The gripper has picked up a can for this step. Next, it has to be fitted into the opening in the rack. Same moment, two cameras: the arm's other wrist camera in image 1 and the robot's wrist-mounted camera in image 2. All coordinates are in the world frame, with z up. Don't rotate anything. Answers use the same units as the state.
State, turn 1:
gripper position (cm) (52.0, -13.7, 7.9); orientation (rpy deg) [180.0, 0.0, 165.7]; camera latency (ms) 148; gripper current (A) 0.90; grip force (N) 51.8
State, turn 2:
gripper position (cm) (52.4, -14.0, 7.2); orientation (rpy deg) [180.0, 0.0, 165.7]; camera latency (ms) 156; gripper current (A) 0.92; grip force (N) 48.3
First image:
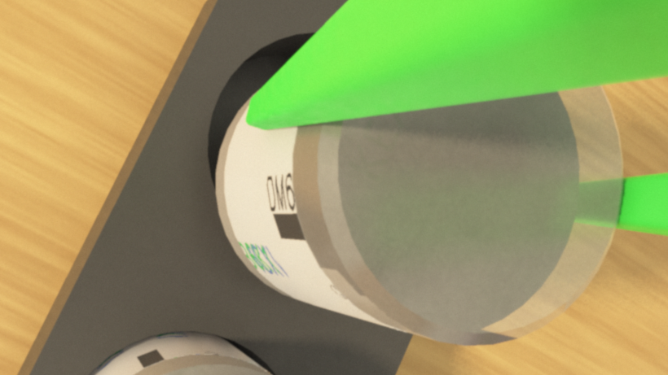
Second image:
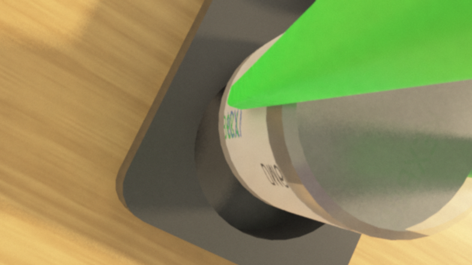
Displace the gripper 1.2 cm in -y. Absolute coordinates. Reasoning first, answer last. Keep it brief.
Now at (52.4, -14.0, 7.2)
Move by (0.0, -1.2, 0.0)
x: 52.4 + 0.0 = 52.4
y: -14.0 - 1.2 = -15.2
z: 7.2 + 0.0 = 7.2
Final answer: (52.4, -15.2, 7.2)
